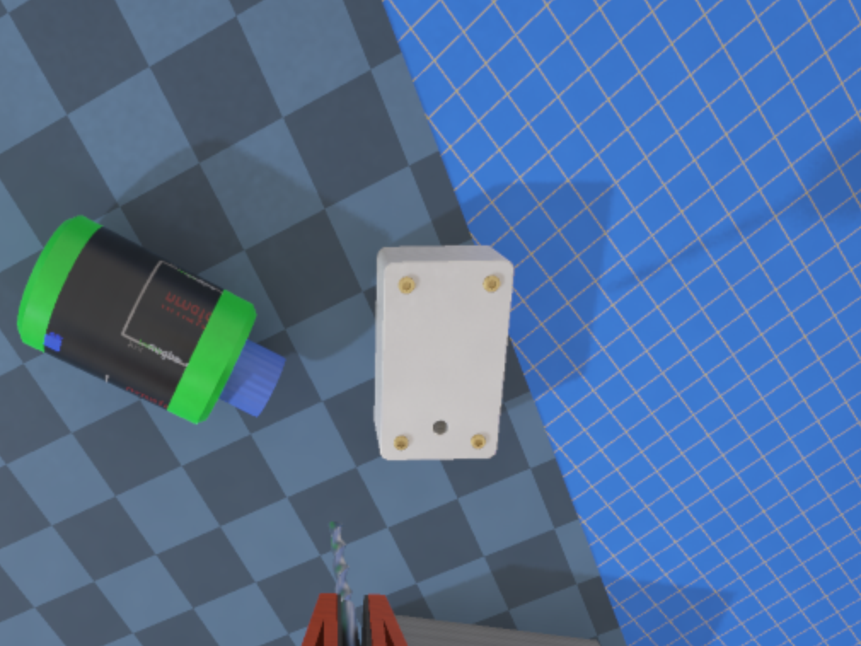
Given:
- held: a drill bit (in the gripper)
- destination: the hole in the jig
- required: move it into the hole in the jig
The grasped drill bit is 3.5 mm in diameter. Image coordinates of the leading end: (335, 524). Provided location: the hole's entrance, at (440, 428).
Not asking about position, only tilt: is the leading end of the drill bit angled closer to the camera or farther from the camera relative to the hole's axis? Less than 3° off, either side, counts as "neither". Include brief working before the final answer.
Leading end at (335, 524)
30 mm back along its center line: (345, 603)
If it were straight, that would be at (339, 602)
The difference has a component of 1.3 px farther from the camera
At about 4.28 px/mm, that's 1.3 / 4.28 = 0.3 mm
Its rear end leans asin(0.3 / 30) = 1° that way, so its leading end points closer to the camera
Answer: neither

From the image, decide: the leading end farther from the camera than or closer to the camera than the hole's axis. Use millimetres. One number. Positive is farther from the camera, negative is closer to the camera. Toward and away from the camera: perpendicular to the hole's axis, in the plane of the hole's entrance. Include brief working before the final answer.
Leading end at (335, 524), hole at (440, 428)
Gap along the axis ≈ 37.3 mm
Pushed straight in, it lands at (332, 456)
Its miss has a component of 4.4 px farther from the camera
Scale that way ≈ 3.33 px/mm
Offset = 4.4 / 3.33 = 1.3 mm
Answer: 1.3

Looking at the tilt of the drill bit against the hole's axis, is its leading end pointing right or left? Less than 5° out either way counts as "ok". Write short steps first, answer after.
Leading end at (335, 524)
30 mm back along its center line: (345, 603)
If it were straight, that would be at (339, 602)
The difference has a component of 5.3 px right
At about 5.16 px/mm, that's 5.3 / 5.16 = 1.0 mm
Its rear end leans asin(1.0 / 30) = 2° that way, so its leading end points left
Answer: ok

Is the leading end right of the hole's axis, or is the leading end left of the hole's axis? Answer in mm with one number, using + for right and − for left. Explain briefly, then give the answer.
Leading end at (335, 524), hole at (440, 428)
Gap along the axis ≈ 37.3 mm
Pushed straight in, it lands at (332, 456)
Its miss has a component of 111.7 px left
Scale that way ≈ 3.67 px/mm
Offset = 111.7 / 3.67 = 30.4 mm
Answer: -30.4
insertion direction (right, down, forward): [-0.01, -0.44, 0.90]
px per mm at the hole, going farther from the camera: 3.4
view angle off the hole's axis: 25°
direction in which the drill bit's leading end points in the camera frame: [-0.04, -0.44, 0.90]
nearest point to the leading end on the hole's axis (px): (466, 491)
